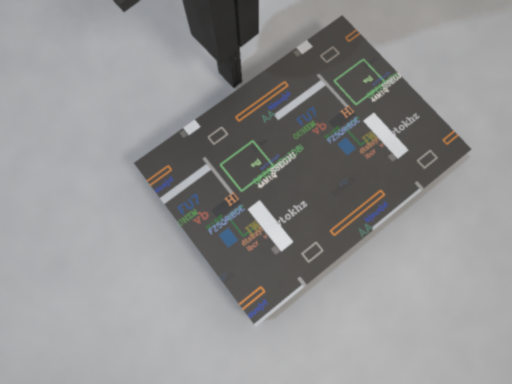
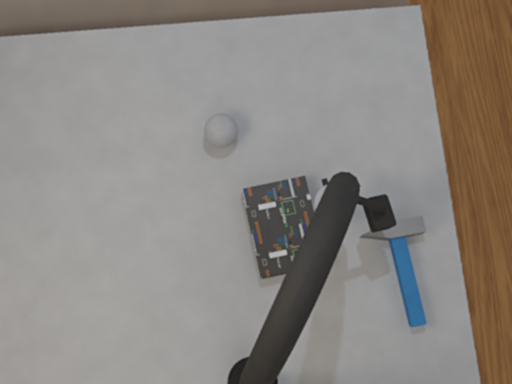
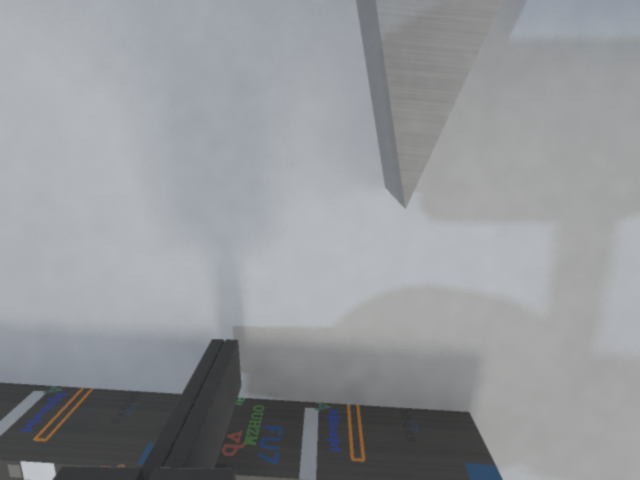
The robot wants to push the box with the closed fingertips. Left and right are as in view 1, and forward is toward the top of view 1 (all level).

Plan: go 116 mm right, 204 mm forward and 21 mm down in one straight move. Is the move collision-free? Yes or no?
No
